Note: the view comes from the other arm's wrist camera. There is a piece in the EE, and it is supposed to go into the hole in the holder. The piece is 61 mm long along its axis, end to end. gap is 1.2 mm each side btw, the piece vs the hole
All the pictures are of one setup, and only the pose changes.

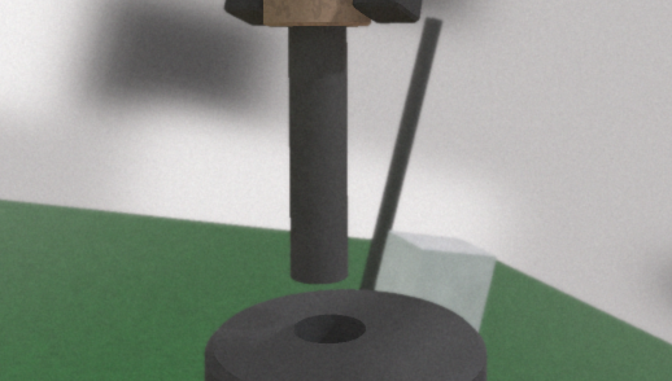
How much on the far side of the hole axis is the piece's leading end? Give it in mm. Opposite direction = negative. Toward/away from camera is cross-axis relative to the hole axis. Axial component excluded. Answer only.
1.2
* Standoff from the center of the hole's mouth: 8.7 mm

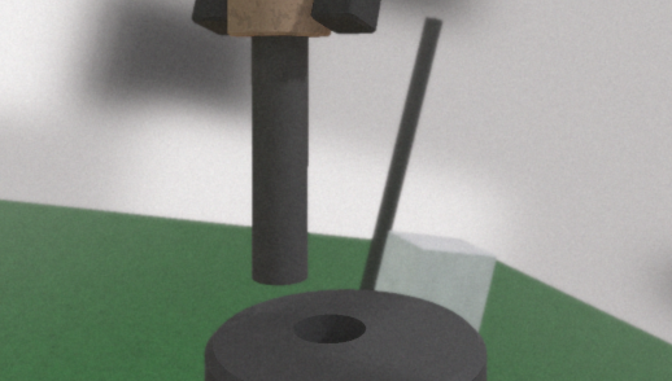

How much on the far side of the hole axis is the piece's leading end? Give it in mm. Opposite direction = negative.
5.5
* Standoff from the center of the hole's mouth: 7.1 mm

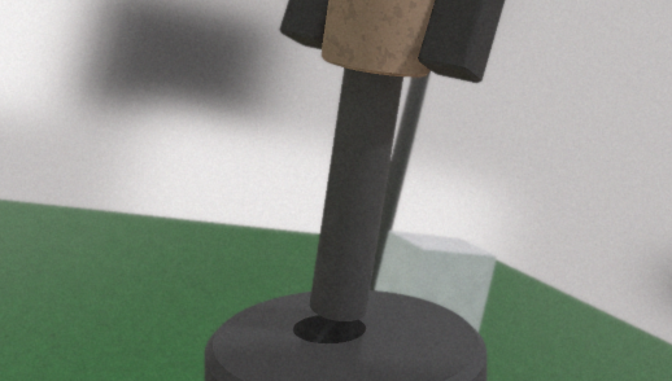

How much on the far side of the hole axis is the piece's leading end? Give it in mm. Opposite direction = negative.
1.9
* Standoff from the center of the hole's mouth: 2.8 mm

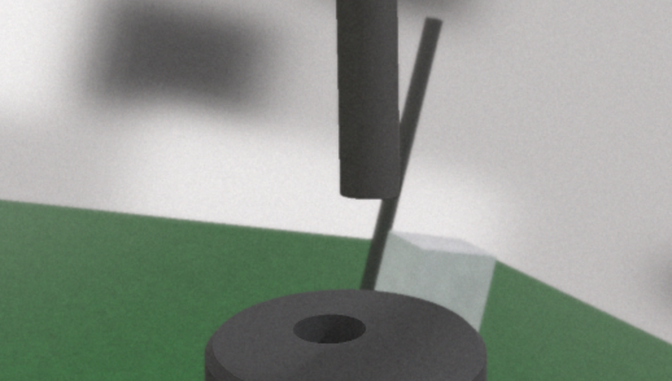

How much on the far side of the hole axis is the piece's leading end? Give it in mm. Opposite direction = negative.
-3.3
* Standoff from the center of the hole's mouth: 23.3 mm

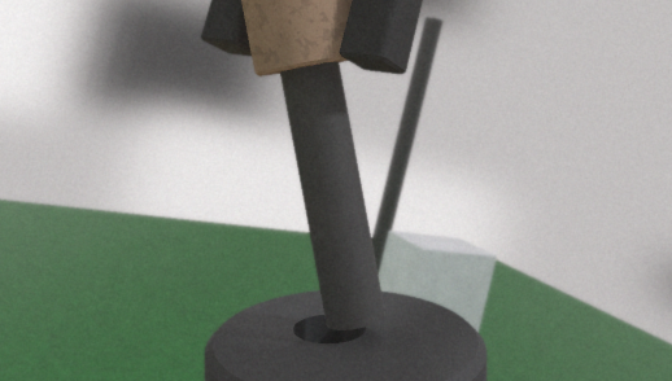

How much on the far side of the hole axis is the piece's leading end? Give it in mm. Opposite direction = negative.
-3.3
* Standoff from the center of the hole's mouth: 2.9 mm
